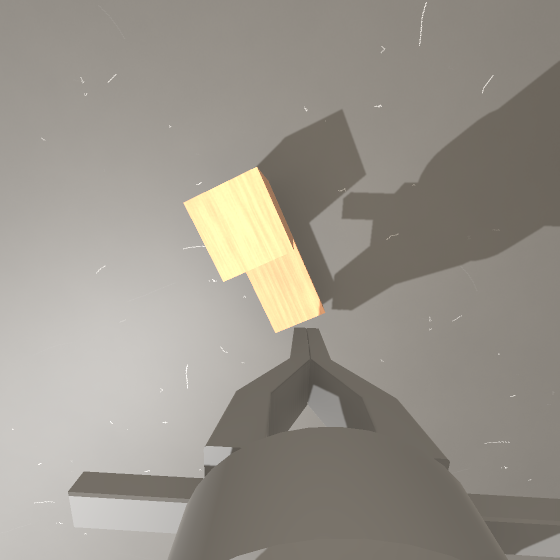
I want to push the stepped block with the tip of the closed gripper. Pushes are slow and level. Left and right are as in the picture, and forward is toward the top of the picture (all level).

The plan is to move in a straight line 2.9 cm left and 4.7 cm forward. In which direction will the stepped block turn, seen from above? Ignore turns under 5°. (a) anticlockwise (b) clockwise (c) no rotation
b

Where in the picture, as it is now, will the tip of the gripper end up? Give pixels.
(242, 250)

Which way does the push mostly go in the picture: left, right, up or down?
up
